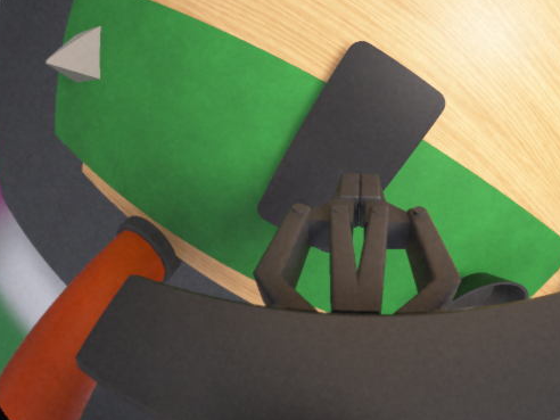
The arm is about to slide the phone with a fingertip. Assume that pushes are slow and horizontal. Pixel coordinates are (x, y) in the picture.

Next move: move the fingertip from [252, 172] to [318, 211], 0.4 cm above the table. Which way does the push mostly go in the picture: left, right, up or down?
right

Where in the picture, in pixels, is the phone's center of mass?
[342, 159]

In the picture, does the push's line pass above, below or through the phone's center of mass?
Below it

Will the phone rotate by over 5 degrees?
Yes
